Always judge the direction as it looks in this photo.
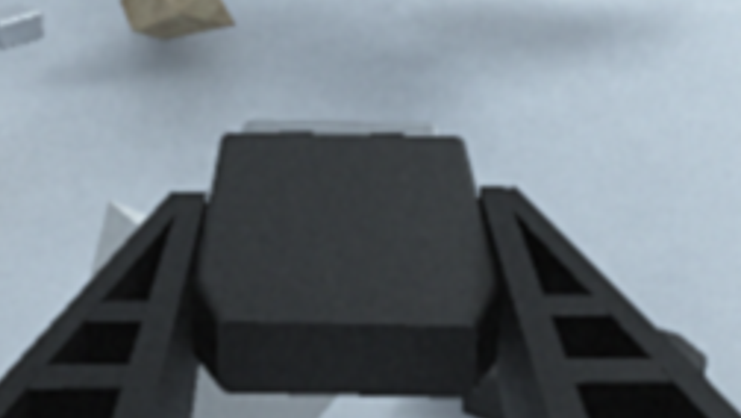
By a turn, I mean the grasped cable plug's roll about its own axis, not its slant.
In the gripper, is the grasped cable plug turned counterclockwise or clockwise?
Clockwise
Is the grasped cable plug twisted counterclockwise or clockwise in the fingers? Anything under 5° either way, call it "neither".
neither
